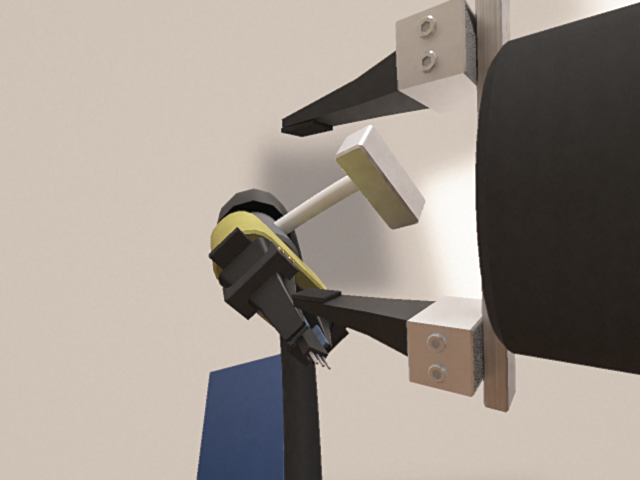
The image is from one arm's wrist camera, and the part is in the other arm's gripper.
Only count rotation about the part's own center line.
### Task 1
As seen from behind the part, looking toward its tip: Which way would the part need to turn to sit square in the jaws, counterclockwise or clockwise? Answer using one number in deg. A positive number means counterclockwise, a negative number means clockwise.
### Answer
+13
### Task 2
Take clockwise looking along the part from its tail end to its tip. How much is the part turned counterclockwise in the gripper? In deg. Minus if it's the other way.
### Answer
-13
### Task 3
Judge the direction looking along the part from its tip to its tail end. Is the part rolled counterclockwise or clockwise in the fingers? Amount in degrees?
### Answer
13 degrees counterclockwise
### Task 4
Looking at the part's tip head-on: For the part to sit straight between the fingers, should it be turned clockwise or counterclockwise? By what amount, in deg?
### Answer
13 degrees clockwise
